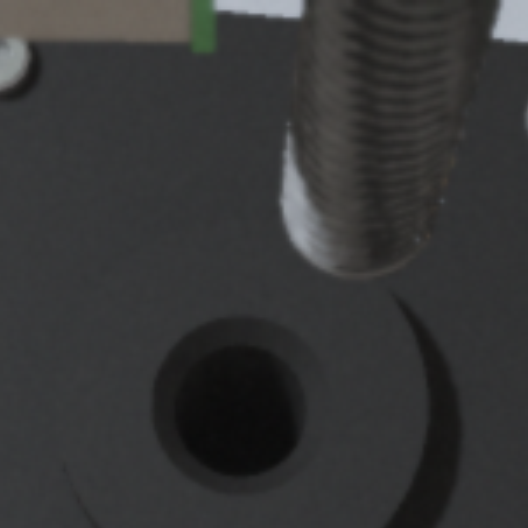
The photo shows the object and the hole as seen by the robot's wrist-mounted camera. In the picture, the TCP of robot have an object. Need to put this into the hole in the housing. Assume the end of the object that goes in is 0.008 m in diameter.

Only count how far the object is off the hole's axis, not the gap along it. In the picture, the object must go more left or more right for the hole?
More left
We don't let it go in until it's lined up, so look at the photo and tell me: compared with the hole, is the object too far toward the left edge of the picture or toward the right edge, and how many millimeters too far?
Toward the right edge, 4.9 mm
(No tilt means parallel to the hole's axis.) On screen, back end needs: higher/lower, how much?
Lower, 5°
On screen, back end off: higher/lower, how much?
Higher, 5°
